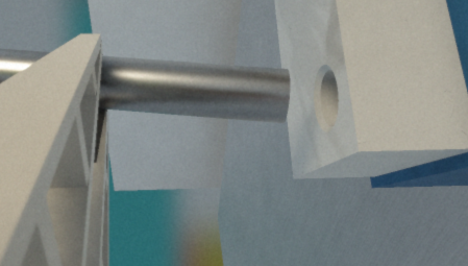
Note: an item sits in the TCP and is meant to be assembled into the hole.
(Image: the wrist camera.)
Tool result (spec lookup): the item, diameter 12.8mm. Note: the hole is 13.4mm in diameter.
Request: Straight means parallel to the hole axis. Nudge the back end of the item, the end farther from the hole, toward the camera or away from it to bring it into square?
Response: Toward the camera
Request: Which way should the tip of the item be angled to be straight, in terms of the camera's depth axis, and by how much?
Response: Away from the camera, 6°
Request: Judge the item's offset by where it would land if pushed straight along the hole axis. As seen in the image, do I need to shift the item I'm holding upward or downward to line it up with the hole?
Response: downward
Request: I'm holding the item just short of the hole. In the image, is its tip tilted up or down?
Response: Down
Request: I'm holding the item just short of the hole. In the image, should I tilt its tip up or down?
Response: Up
